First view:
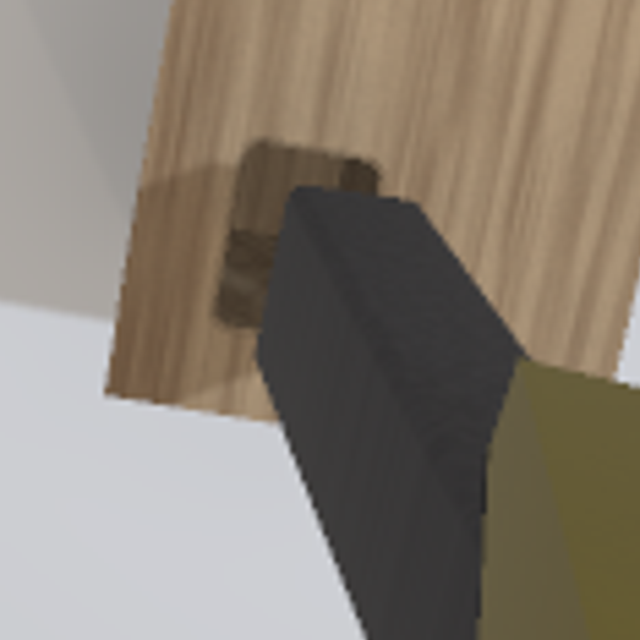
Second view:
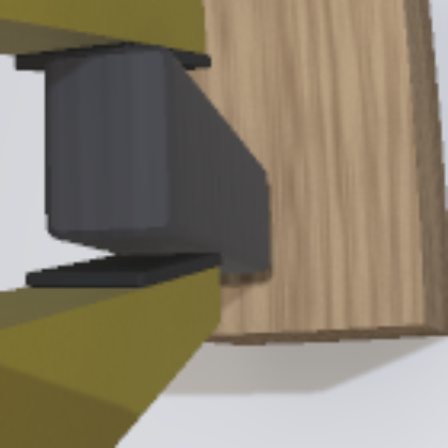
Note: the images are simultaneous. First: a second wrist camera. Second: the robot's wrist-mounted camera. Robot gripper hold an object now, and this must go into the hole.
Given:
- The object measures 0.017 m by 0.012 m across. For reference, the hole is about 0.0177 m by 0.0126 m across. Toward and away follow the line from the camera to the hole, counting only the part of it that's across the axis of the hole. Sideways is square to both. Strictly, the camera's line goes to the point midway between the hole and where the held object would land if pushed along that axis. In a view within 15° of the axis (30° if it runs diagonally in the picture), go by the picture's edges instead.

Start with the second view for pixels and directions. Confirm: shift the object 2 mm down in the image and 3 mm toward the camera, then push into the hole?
Not yet. That move goes the wrong way. Tilt the object's tail end 9° away from the camera, pivoting on its tip. Shift the object 2 mm down in the image and 3 mm away from the camera. Then push it straight in.
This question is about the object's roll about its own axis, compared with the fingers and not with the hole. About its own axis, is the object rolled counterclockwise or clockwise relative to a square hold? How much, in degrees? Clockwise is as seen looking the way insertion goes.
0°
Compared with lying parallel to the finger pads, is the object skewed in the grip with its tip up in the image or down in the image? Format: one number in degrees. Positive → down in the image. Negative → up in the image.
9
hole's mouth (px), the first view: (296, 246)
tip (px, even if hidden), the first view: (336, 282)
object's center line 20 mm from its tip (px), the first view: (387, 377)
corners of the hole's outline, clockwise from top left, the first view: (246, 141), (383, 165), (346, 347), (212, 325)
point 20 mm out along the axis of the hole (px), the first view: (305, 311)
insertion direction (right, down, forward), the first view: [-0.11, -0.19, 0.98]
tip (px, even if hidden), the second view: (232, 221)
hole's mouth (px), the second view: (233, 232)
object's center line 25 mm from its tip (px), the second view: (208, 205)
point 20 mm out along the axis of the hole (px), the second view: (197, 216)
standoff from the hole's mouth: 11 mm
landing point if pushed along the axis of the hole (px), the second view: (250, 229)
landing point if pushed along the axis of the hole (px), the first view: (329, 249)
